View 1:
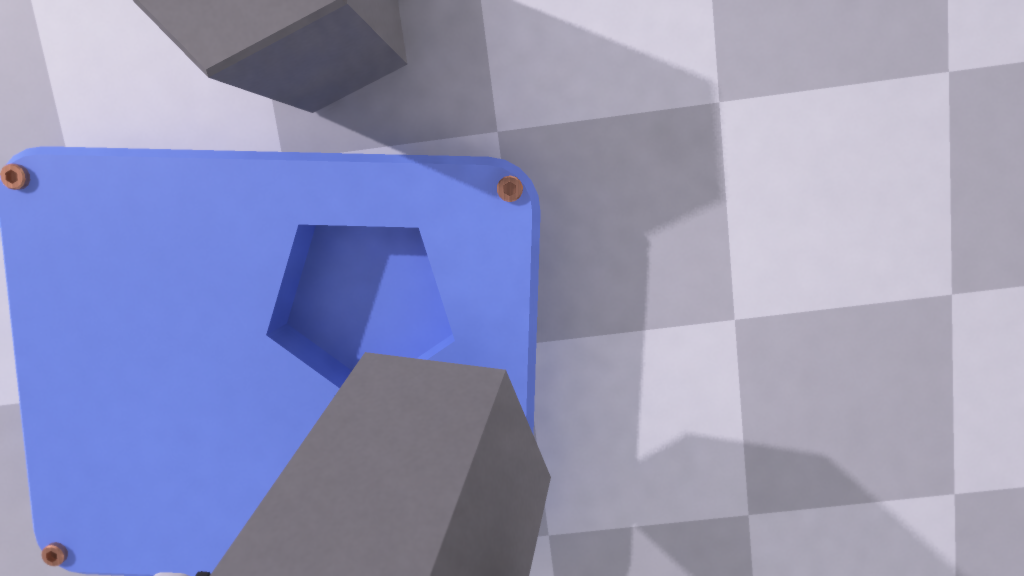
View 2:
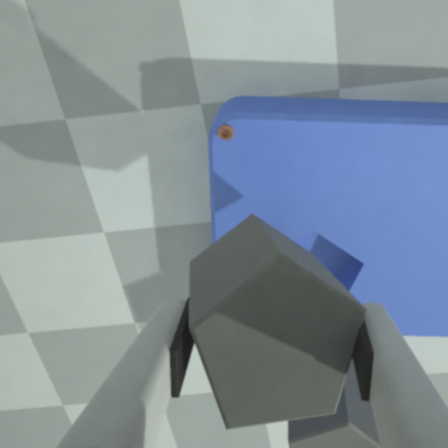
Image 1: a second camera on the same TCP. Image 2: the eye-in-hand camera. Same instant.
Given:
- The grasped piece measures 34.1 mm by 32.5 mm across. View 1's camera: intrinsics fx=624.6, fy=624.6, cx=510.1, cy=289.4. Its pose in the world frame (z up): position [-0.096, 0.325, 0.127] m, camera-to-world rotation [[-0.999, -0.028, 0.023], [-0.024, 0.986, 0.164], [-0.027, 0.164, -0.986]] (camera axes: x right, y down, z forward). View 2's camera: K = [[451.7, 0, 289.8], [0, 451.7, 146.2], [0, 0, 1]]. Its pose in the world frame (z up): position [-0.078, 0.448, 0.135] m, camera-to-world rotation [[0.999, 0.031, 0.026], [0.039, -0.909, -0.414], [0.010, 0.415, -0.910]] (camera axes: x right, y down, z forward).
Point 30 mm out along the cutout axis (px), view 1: (300, 350)
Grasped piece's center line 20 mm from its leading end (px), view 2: (263, 303)

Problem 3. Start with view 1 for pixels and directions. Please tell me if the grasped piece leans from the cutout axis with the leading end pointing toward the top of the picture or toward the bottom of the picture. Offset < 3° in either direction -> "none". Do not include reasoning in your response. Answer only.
Up

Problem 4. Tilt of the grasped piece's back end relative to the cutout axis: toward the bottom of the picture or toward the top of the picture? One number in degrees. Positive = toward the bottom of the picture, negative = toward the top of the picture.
22
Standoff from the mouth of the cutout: 19 mm
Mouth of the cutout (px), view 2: (310, 276)
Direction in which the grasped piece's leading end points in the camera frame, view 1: [0.22, -0.52, 0.83]

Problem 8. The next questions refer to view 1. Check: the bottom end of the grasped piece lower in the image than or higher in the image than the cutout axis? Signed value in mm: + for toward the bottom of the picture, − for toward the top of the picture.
16

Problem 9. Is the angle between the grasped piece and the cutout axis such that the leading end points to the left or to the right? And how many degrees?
11° right

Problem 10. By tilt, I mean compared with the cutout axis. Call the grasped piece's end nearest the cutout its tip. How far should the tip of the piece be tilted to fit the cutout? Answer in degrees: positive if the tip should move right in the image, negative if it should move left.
-11°
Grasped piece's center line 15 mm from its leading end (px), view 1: (409, 509)
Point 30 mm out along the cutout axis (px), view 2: (315, 350)
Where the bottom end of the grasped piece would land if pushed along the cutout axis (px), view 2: (256, 236)
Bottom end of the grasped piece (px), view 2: (252, 276)
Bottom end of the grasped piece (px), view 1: (443, 431)

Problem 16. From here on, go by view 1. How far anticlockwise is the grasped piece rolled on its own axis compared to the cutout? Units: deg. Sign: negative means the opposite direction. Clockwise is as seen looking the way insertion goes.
0
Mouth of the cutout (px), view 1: (359, 307)
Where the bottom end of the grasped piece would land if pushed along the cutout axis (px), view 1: (457, 392)
